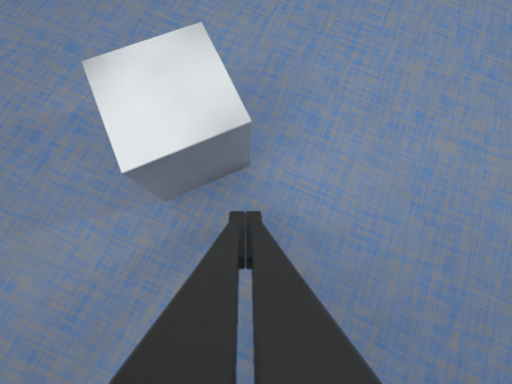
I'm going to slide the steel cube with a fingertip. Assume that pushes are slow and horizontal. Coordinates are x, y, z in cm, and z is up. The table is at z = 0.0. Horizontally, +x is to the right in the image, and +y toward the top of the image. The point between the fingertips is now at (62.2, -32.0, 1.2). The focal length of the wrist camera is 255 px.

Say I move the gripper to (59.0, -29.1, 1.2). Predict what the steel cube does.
It slides, and turns clockwise by about 20° (seen from above).
